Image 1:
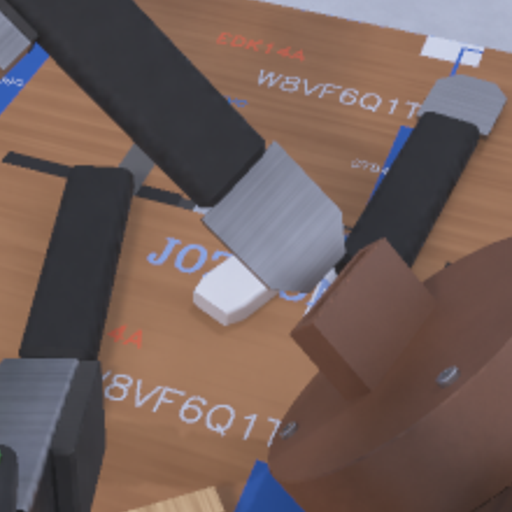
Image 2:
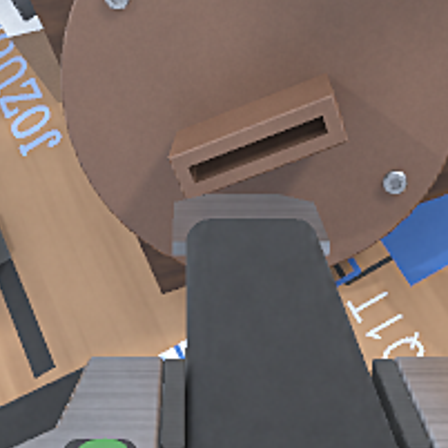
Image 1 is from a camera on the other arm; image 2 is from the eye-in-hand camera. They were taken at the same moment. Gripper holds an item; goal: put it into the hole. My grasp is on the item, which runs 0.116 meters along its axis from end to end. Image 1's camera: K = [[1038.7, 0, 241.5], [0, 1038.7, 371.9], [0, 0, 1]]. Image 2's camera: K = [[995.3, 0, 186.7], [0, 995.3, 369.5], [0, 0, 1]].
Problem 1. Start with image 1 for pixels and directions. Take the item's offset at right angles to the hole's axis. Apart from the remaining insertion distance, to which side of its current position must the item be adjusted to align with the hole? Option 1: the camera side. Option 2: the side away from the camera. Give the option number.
1

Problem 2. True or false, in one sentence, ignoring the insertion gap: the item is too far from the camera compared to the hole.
True, it is too far from the camera.

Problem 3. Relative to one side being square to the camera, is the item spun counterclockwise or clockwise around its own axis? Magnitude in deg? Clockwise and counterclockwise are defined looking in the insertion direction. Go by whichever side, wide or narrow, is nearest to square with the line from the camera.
Counterclockwise, 17 degrees

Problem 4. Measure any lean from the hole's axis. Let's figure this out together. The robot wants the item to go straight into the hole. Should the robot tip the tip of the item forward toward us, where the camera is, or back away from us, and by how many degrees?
Forward toward us, 3 degrees.

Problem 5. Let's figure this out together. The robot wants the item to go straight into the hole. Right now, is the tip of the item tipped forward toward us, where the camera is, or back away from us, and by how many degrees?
Back away from us, 3 degrees.

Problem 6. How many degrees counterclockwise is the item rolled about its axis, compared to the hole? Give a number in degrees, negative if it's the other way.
-22

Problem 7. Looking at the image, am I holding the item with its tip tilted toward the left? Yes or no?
No

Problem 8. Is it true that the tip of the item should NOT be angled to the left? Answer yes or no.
no
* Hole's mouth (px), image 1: x=337, y=284
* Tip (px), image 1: x=327, y=273
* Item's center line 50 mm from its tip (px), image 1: x=183, y=124
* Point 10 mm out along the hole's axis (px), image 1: x=310, y=252
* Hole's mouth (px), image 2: x=257, y=150
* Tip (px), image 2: x=241, y=196
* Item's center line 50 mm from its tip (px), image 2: x=257, y=286
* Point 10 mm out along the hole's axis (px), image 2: x=256, y=164
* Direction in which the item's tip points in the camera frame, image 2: [0.00, -0.43, 0.90]
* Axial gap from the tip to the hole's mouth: 1.8 mm
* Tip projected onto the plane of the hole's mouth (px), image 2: x=241, y=193
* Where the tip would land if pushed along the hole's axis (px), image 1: x=331, y=278
